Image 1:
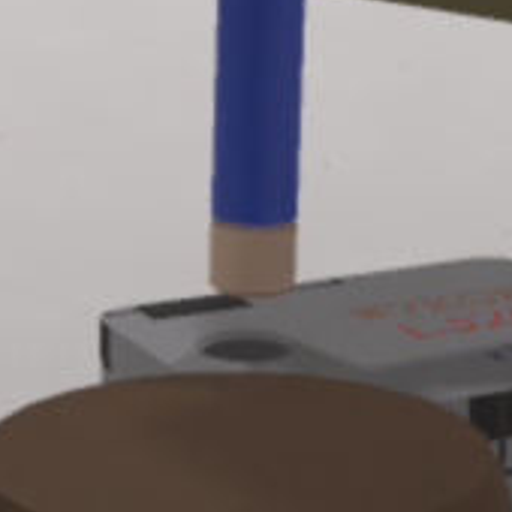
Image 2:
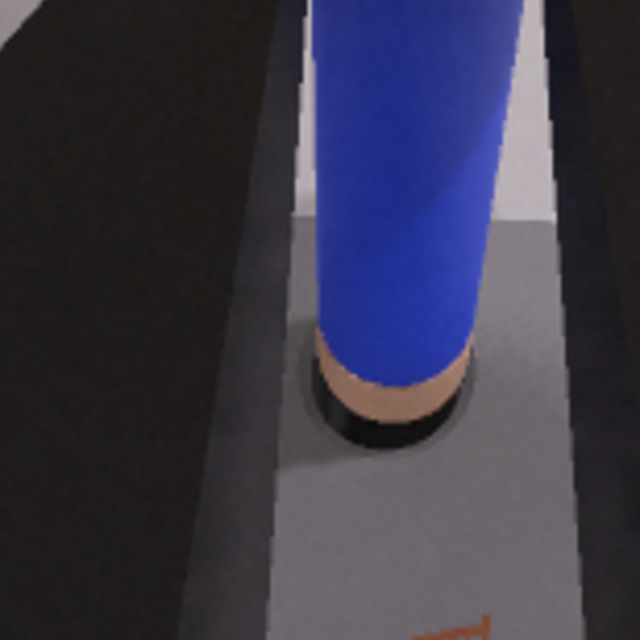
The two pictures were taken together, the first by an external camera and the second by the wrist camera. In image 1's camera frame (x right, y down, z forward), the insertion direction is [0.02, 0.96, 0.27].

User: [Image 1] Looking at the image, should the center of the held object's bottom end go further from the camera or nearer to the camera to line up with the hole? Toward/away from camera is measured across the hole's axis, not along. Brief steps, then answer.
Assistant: Image 1: leading end at (251, 289), hole at (246, 345)
Image 2: leading end at (393, 350), hole at (386, 370)
Let g be the gap along the axis, d the offset away from image 1's camera, and s the offset to the right in image 1
s ≈ 0.8 mm
In image 1 it looks 8.3 mm out along the axis: 0.95 g + 0.3 d = 8.3
In image 2 it looks 0.7 mm across the axis (right is positive): 0.86 d - 0.51 s = 0.7
Solving: g = 8.3 mm, d = 1.3 mm
=> Nearer
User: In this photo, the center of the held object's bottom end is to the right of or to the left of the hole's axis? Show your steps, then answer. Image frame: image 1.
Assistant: Leading end at (251, 289), hole at (246, 345)
Gap along the axis ≈ 8.3 mm
Pushed straight in, it lands at (251, 342)
Its miss has a component of 5.5 px to the right
Scale that way ≈ 6.73 px/mm
Offset = 5.5 / 6.73 = 0.8 mm
=> Right
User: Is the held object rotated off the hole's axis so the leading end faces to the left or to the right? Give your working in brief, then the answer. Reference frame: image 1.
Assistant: Leading end at (251, 289)
30 mm back along its center line: (258, 90)
If it were straight, that would be at (251, 92)
The difference has a component of 7.0 px to the right
At about 6.86 px/mm, that's 7.0 / 6.86 = 1.0 mm
Its top leans asin(1.0 / 30) = 2° that way, so its leading end points to the left
=> Left
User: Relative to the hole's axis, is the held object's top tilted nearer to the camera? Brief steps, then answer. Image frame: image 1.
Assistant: If it were straight, the held object would be seen about 73° from end-on
It's seen about 77° from end-on
Its top leans 77 - 73 = 4° further from the camera, so its leading end points nearer to the camera
=> No
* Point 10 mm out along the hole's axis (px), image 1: (246, 280)
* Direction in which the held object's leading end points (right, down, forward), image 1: [-0.01, 0.98, 0.22]
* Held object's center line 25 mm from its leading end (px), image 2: (400, 249)
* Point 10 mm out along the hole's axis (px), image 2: (385, 328)
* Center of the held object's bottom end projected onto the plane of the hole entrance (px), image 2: (394, 384)
